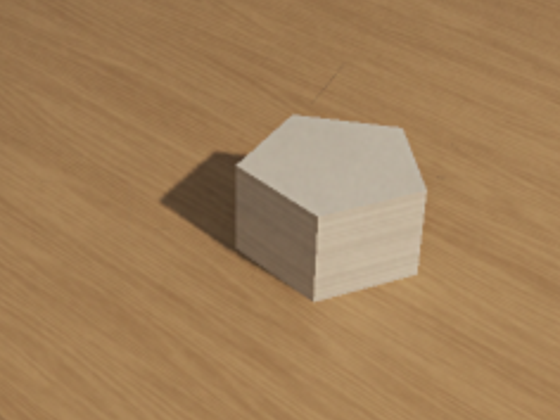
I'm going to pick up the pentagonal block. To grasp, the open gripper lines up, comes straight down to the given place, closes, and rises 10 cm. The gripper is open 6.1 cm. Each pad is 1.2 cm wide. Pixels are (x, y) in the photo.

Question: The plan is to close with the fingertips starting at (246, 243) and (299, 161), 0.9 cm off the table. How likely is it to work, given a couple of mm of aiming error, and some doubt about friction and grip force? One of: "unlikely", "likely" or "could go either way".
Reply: could go either way
